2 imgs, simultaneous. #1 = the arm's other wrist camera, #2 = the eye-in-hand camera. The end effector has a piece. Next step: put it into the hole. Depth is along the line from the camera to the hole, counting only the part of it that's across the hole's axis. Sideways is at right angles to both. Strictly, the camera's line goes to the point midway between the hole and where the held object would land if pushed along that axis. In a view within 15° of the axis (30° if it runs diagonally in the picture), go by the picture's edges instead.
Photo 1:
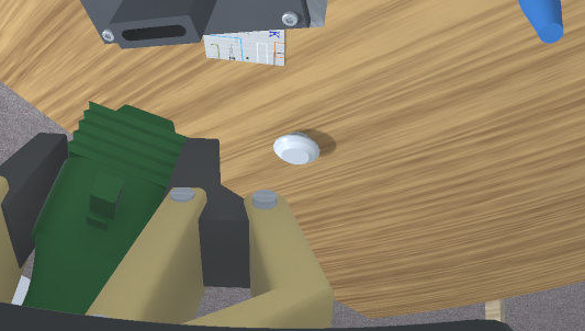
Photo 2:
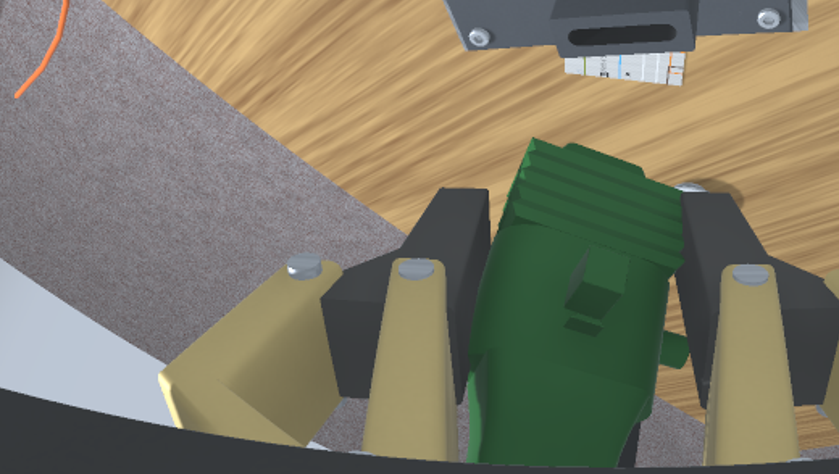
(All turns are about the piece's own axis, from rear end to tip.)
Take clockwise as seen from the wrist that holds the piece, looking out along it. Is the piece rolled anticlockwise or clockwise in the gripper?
clockwise
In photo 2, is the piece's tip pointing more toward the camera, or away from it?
away
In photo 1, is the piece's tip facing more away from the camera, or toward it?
away
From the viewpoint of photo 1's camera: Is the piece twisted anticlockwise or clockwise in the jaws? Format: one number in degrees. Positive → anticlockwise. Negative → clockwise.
-18
